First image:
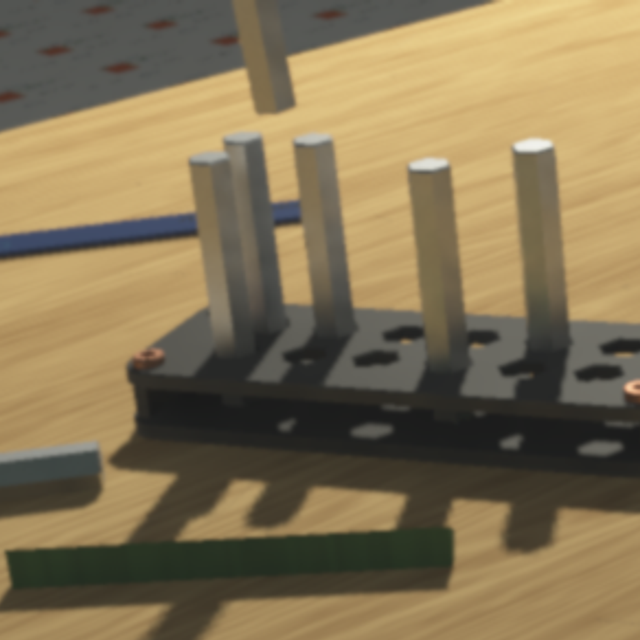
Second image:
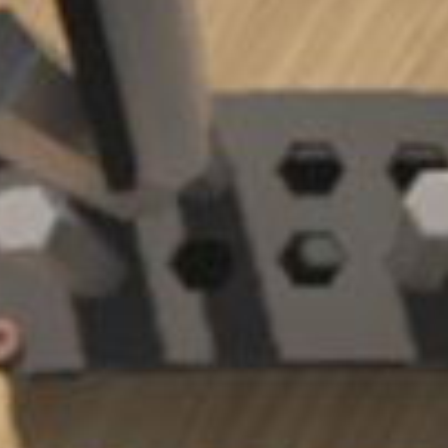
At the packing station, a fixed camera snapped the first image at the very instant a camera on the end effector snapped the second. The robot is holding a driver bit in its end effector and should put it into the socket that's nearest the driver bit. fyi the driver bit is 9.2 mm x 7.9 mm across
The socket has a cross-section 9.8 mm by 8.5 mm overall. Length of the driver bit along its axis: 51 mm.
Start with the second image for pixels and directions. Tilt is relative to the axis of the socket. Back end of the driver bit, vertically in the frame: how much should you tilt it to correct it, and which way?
4°, up
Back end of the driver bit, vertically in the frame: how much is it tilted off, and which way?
4°, down
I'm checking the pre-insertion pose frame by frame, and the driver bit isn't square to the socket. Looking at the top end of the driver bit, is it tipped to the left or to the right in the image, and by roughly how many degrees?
To the left, about 3°
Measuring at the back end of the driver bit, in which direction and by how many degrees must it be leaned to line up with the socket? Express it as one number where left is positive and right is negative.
-3°
